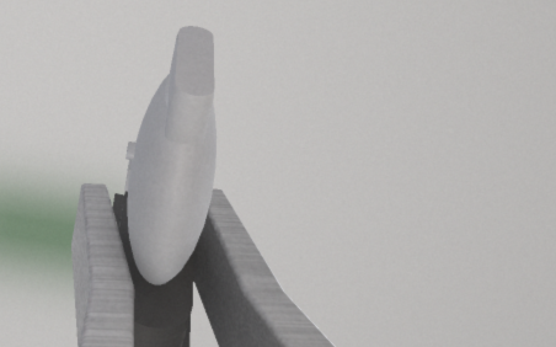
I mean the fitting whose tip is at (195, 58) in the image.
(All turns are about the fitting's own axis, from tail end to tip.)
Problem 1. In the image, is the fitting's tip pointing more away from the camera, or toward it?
Toward
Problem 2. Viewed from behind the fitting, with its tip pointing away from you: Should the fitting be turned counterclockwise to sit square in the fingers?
No
